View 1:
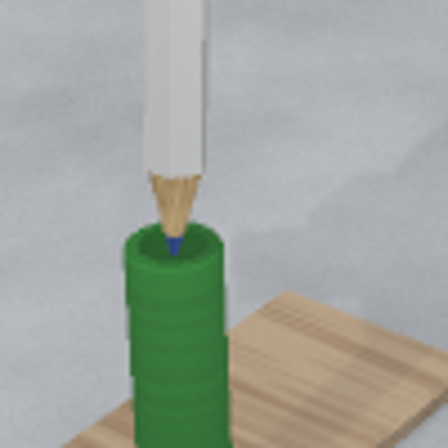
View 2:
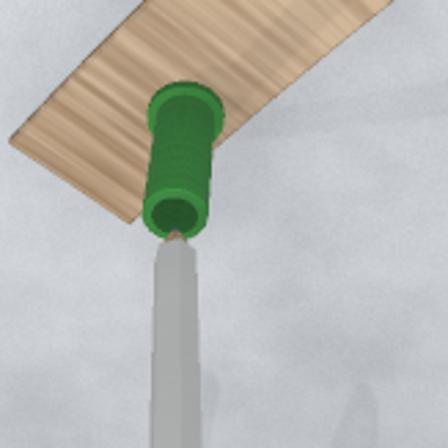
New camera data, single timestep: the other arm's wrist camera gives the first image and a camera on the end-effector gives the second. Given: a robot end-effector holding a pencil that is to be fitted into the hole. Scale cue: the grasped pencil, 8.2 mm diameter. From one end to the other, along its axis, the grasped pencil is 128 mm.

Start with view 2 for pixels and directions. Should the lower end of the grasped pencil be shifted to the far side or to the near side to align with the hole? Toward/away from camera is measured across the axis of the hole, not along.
near side

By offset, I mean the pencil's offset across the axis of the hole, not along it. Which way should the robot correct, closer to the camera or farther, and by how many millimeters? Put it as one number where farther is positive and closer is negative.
-3.0 mm

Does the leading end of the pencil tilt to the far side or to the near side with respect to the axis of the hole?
far side

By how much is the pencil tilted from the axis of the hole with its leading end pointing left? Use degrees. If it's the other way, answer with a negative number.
3

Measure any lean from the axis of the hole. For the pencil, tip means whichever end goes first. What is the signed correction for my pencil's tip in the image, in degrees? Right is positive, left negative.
3°
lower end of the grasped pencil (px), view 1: (174, 254)
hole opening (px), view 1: (172, 244)
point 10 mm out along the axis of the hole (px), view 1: (169, 174)
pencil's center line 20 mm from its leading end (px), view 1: (176, 102)
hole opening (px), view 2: (174, 216)
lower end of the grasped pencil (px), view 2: (175, 229)
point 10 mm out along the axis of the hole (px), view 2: (171, 246)
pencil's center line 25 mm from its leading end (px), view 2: (175, 291)
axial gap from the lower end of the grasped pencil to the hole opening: 0.2 mm
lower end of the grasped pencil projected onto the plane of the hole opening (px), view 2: (175, 228)
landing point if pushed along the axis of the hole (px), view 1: (174, 256)
